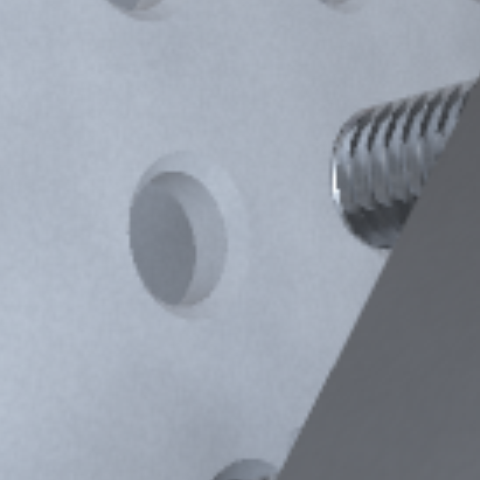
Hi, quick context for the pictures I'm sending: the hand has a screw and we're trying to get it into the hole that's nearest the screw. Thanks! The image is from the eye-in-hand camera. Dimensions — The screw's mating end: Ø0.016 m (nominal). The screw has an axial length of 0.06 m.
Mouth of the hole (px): [192, 233]
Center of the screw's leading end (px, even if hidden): [379, 178]
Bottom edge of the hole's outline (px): [208, 300]
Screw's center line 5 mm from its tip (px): [412, 170]
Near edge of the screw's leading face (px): [331, 193]
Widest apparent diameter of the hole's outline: 137 px
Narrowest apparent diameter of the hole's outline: 96 px
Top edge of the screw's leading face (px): [365, 113]
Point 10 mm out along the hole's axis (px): [257, 212]
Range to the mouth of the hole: 20.6 cm
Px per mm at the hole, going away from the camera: 6.0
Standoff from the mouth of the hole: 32.4 mm
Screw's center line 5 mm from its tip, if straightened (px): [416, 165]
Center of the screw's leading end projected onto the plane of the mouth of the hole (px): [155, 251]
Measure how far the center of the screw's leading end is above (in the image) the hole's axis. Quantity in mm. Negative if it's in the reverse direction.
-0.6
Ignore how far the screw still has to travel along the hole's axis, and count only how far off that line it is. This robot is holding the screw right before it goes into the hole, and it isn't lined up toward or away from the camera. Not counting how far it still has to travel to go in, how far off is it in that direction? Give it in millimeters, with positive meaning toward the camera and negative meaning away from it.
+6.5 mm
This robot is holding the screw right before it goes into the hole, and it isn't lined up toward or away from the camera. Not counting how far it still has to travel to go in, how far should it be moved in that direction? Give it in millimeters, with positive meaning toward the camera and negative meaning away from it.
-6.5 mm
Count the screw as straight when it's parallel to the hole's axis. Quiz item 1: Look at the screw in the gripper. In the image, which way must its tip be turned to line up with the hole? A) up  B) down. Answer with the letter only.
B
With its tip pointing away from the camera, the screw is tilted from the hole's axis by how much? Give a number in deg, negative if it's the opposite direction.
9
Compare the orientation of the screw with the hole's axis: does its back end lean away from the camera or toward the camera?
Toward
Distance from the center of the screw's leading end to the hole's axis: 6.5 mm
